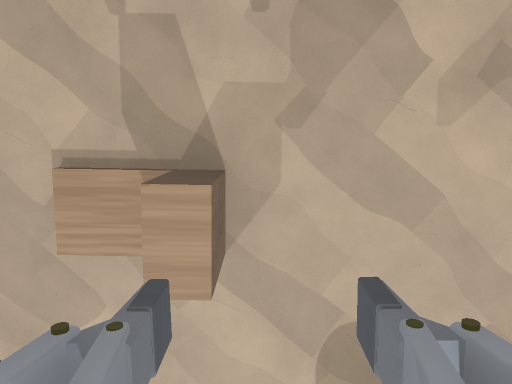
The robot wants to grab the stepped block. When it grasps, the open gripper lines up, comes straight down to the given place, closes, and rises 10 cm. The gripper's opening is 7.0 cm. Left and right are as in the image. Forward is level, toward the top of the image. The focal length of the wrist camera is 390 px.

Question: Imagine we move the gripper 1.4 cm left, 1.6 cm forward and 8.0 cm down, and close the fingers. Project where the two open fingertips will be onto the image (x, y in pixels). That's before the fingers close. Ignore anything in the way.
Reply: (176, 221) and (298, 219)

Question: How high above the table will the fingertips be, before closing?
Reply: 3.6 cm

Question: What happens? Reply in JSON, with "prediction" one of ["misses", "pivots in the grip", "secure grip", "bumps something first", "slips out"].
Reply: {"prediction": "bumps something first"}
